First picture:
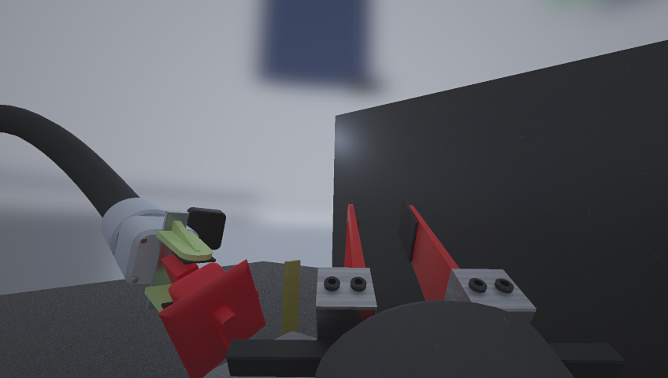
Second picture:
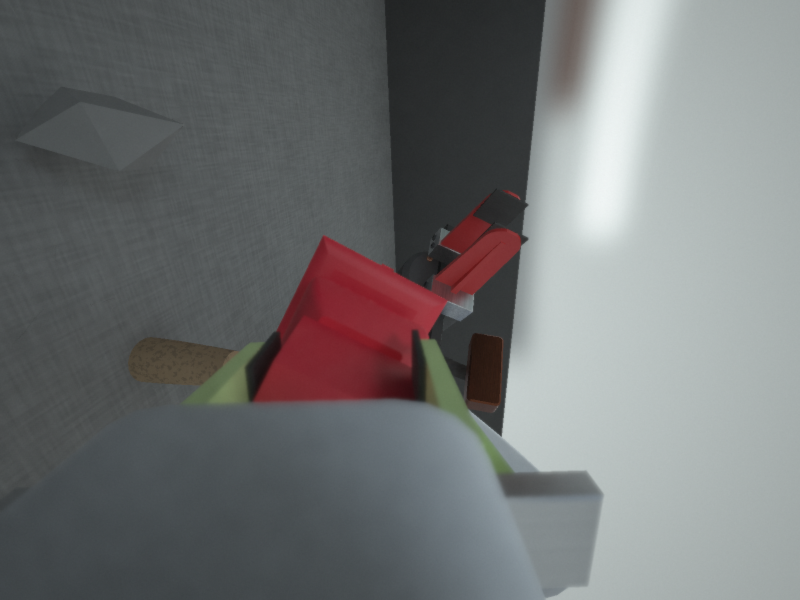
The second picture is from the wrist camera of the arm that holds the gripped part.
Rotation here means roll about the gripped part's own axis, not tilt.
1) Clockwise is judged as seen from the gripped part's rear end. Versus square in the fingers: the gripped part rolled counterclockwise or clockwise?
Clockwise
